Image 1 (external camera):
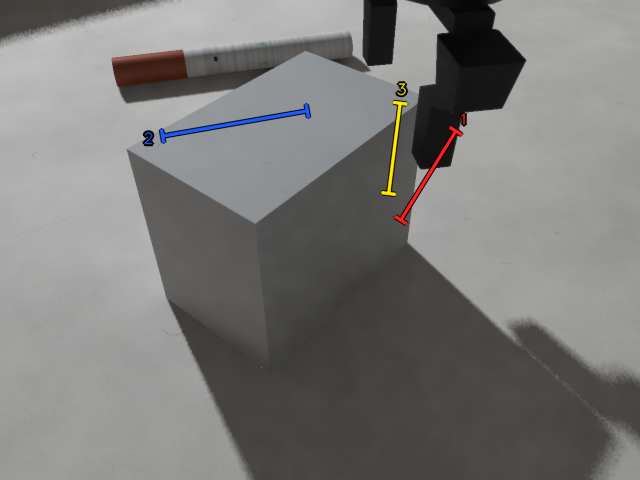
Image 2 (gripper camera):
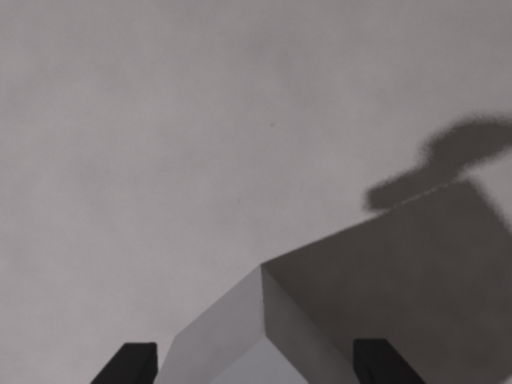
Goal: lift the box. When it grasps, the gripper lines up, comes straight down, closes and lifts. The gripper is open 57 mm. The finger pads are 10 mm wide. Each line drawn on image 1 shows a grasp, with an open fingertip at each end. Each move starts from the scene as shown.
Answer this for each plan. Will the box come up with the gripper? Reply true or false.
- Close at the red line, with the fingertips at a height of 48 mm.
false
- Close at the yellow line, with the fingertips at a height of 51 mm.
false
